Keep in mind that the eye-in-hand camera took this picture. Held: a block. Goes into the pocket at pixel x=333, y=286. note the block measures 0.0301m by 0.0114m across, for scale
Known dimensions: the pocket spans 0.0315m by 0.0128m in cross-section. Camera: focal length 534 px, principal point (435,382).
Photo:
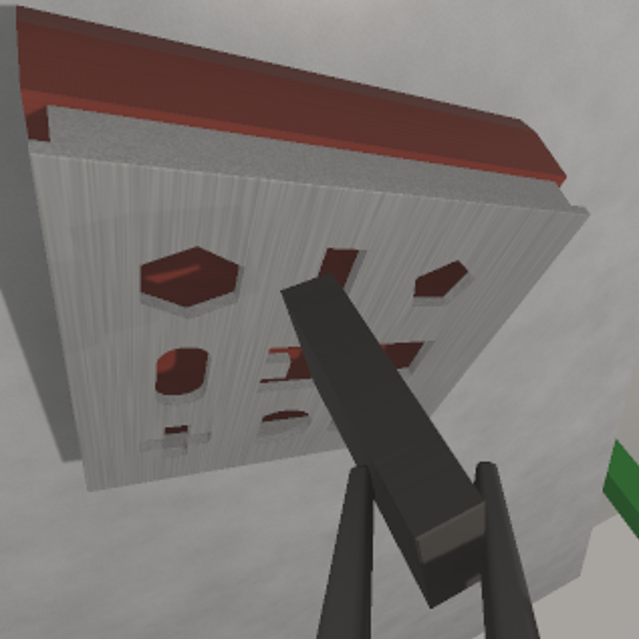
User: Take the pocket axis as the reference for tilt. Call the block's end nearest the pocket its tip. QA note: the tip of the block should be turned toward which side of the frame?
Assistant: Right
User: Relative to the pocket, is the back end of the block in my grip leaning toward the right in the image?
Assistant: Yes
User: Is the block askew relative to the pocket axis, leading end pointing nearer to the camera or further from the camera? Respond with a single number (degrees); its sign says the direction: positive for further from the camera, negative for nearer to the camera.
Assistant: 13
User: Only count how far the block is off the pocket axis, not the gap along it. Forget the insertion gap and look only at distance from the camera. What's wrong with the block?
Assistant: Too close to the camera.
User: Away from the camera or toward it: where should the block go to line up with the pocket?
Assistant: Away from it
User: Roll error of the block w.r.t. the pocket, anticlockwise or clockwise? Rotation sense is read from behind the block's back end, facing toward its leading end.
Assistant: Anticlockwise
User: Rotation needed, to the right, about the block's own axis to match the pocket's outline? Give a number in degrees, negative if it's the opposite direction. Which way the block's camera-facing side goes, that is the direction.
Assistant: 24
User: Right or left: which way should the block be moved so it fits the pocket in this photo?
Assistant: right
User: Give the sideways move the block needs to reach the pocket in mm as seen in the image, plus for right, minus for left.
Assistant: +7.1 mm
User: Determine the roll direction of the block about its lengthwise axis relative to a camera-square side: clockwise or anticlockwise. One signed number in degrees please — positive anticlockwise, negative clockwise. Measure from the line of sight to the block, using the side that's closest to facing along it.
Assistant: -9
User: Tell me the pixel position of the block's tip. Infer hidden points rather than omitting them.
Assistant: (321,331)
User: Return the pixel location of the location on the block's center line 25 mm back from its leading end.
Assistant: (363,404)
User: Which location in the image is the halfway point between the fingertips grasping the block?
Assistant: (423,476)
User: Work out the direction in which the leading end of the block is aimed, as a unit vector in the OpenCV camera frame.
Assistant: [-0.47, -0.65, 0.59]
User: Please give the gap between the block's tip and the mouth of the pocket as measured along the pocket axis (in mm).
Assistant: 35.5
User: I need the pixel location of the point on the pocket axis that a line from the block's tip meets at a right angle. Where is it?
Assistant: (369,380)
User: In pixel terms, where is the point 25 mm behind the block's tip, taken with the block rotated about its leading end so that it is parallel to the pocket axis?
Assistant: (353,424)
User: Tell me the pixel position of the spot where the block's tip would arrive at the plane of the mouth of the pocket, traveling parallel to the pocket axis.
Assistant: (284,223)
